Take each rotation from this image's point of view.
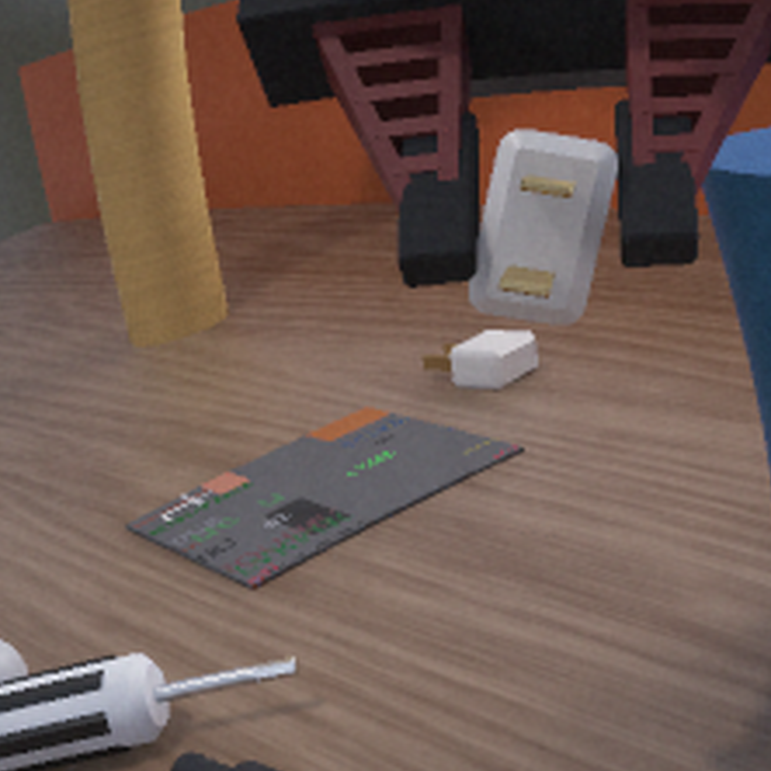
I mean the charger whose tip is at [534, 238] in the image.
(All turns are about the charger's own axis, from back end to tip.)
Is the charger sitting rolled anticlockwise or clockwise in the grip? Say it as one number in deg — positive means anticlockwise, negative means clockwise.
-15
